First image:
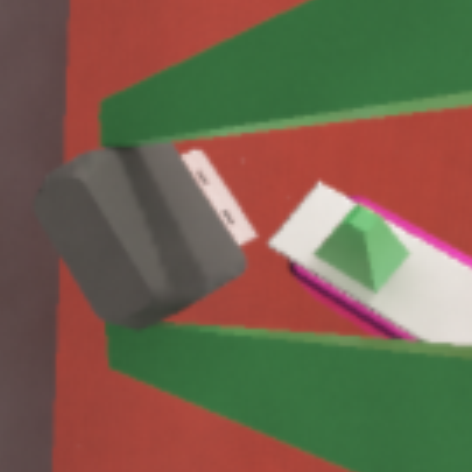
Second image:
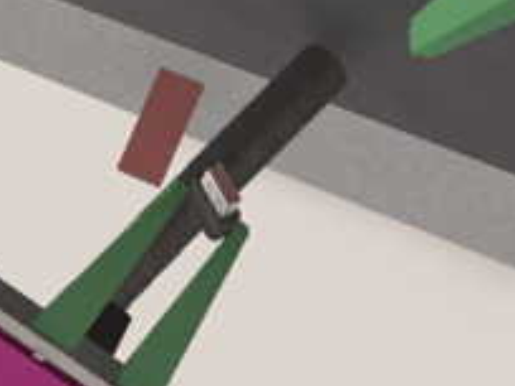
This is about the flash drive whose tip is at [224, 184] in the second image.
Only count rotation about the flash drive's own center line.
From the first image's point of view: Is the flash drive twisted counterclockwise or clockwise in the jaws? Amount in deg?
counterclockwise, 27 degrees
